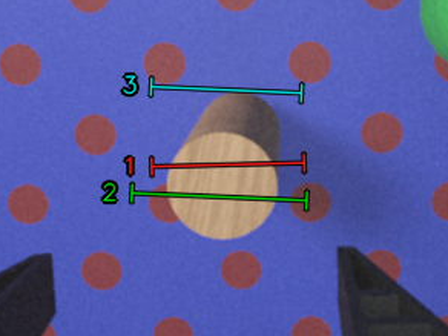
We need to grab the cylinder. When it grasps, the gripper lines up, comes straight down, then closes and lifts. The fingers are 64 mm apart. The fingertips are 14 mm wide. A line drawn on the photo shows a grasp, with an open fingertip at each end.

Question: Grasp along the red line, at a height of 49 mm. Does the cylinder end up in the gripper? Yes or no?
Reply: Yes
